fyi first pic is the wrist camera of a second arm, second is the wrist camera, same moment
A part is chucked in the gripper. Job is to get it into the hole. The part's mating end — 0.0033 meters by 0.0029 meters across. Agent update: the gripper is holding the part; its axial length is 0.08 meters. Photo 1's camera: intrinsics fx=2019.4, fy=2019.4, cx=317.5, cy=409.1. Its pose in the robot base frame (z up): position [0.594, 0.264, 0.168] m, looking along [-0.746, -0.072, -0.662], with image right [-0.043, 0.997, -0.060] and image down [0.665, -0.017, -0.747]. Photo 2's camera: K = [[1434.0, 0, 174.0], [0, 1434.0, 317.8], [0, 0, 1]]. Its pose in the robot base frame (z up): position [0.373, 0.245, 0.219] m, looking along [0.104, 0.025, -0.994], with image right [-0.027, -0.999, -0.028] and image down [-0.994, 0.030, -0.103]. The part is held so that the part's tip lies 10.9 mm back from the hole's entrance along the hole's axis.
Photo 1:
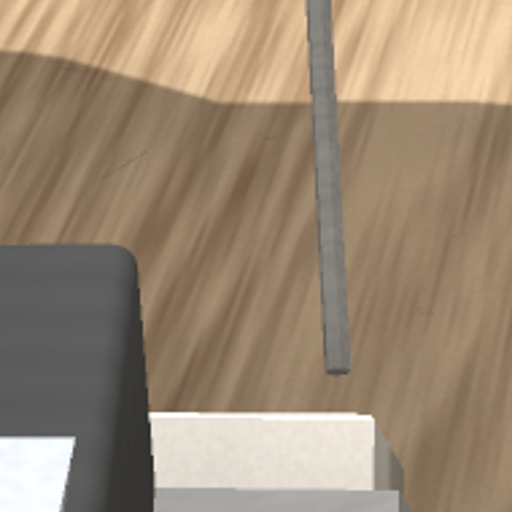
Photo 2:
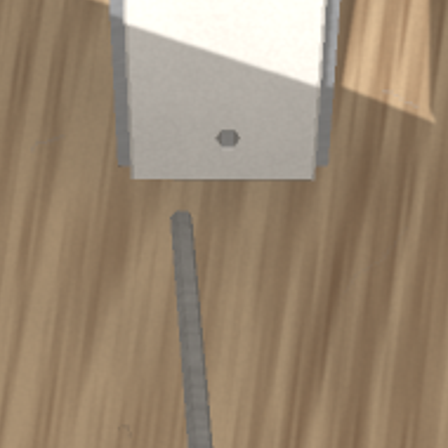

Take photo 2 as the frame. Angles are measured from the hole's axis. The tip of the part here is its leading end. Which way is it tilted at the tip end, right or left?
left
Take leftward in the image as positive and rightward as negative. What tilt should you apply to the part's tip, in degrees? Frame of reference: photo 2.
-5°
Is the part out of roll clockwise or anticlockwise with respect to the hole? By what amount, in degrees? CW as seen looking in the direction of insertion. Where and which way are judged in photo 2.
Can't tell exactly from this view: probably between 34° clockwise and 3° clockwise. A closer look or another angle would help.
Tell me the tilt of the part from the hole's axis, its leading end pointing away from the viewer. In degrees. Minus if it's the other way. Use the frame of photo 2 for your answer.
-7
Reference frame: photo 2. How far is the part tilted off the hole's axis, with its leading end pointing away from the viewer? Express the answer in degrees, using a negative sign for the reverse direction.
-7
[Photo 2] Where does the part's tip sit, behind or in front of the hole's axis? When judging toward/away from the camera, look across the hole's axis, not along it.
Behind
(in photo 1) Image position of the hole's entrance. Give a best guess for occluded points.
(273, 457)
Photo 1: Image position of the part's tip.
(338, 372)
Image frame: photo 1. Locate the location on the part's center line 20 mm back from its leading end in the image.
(329, 216)
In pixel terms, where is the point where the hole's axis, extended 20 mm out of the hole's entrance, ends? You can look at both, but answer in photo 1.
(277, 289)
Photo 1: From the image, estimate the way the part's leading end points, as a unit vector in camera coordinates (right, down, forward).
[0.05, 0.97, -0.25]
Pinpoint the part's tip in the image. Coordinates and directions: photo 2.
(181, 216)
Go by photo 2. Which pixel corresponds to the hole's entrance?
(228, 139)
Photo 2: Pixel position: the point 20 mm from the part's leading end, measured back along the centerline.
(189, 320)
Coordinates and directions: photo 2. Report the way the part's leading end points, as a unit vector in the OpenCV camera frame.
[-0.06, -0.76, 0.64]
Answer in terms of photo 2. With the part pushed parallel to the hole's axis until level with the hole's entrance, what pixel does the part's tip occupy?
(182, 171)
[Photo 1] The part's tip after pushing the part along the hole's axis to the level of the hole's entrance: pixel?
(336, 462)
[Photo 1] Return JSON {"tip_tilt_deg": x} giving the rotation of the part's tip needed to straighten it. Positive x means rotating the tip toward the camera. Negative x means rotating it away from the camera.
{"tip_tilt_deg": -8}
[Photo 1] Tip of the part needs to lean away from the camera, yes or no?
Yes
